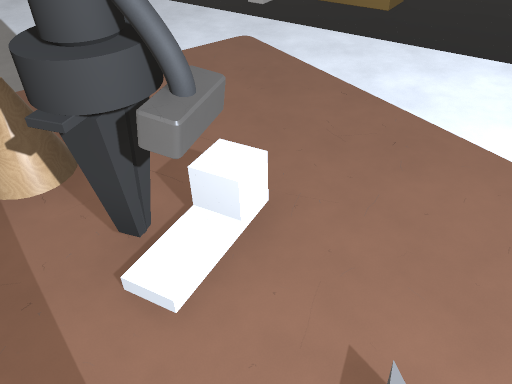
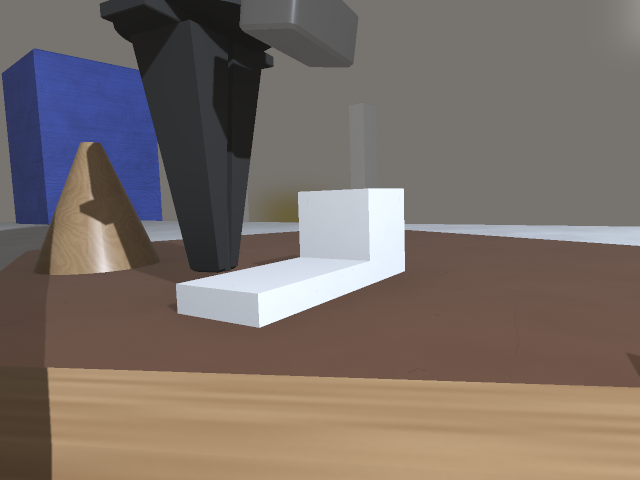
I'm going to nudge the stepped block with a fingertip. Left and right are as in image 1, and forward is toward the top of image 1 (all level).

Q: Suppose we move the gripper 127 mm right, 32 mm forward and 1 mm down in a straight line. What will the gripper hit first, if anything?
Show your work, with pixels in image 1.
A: Path of the gripper's tip: [135, 229] to [306, 198]
Height above the table: 9 mm to 9 mm
After 19 mm, a finger hits the stepped block at [167, 231].
Answer: The stepped block
